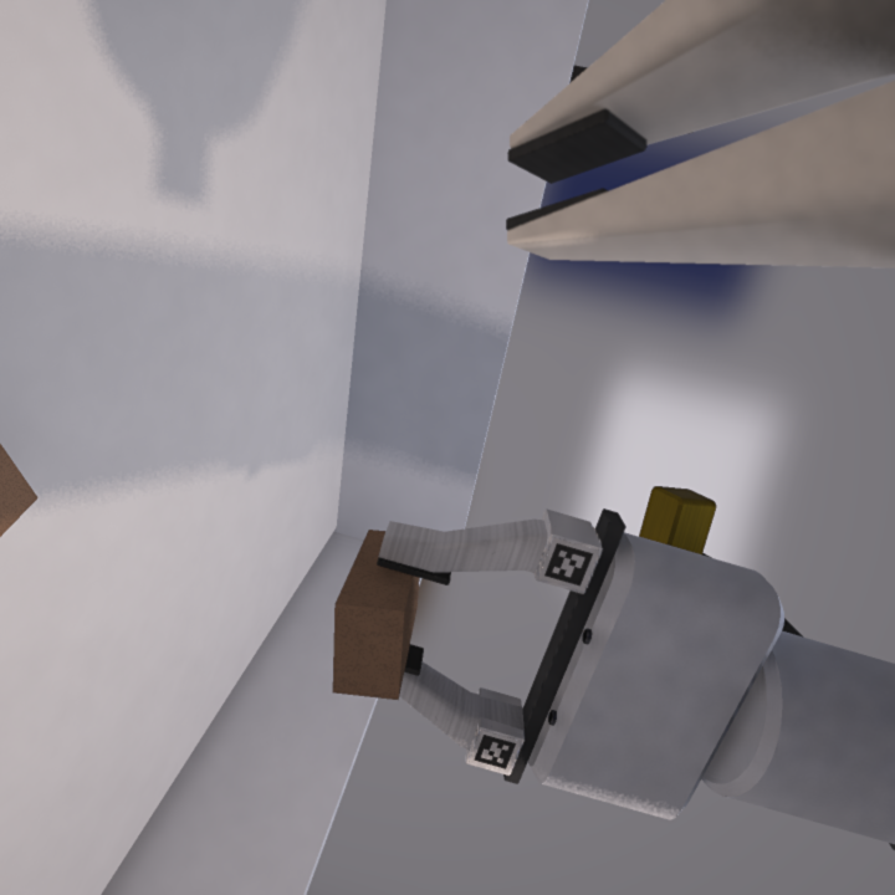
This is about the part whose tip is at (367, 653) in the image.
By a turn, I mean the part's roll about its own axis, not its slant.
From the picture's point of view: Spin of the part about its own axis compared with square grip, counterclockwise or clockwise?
counterclockwise

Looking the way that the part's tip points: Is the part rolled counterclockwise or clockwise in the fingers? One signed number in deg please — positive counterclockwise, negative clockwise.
-11

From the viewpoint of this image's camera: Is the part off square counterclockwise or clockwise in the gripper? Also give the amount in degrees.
counterclockwise, 11°
